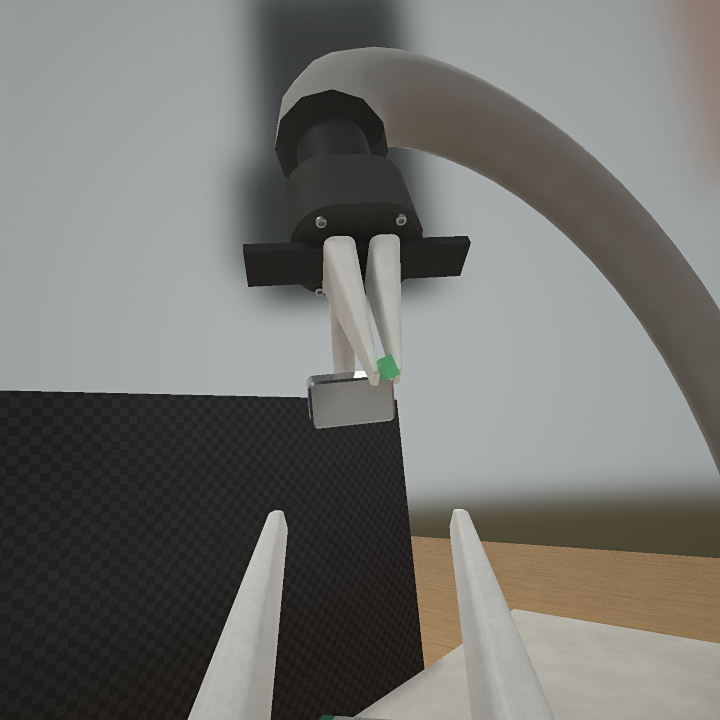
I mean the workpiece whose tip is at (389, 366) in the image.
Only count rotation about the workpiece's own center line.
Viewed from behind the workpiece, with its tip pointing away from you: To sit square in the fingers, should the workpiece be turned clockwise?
no
